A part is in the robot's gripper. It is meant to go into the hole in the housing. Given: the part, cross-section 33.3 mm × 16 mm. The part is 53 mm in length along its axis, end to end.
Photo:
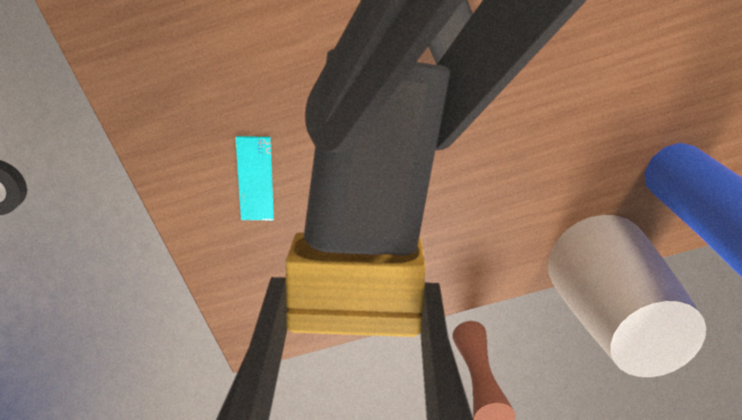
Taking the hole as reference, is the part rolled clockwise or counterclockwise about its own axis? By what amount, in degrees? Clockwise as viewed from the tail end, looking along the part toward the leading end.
17° counterclockwise
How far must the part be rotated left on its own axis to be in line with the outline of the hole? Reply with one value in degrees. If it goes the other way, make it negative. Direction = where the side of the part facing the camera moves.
17
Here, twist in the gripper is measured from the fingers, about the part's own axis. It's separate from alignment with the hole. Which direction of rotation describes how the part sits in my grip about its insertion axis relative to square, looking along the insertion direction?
Clockwise
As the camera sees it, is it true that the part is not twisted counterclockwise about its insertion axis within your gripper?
Yes
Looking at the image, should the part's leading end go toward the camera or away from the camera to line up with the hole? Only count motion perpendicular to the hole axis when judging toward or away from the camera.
Away
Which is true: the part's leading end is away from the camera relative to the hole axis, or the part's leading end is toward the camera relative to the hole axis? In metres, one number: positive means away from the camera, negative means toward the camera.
-0.003
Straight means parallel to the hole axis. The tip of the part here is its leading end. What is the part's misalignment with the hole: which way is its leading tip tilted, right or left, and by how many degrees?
Left, 7 degrees
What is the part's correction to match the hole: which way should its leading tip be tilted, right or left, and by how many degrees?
Right, 7 degrees
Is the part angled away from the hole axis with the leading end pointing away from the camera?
No
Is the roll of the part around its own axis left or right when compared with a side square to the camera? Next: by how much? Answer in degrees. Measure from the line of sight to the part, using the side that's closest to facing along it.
19° right
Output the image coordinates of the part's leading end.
(360, 245)
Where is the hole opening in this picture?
(356, 248)
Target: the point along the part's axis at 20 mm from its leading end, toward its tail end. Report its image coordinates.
(371, 178)
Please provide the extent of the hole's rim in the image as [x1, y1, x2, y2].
[293, 234, 419, 263]
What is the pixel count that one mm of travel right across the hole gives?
3.4
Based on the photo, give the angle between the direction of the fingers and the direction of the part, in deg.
36
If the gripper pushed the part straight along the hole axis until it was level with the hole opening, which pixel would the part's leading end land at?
(360, 252)
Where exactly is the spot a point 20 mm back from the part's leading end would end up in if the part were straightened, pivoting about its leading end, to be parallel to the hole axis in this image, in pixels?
(362, 179)
